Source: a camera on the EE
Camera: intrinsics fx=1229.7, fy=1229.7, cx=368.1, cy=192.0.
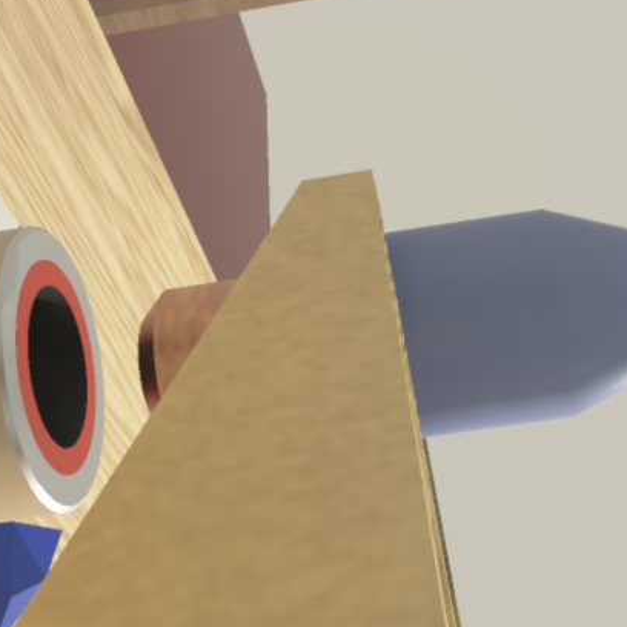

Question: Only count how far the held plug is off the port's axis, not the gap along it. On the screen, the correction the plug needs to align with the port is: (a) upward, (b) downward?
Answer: (a) upward
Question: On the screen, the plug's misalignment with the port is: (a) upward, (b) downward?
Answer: (b) downward
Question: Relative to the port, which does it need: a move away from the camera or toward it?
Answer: toward
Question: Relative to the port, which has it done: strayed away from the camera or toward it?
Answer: away
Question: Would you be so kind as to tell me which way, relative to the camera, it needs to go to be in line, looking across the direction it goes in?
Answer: Toward the camera
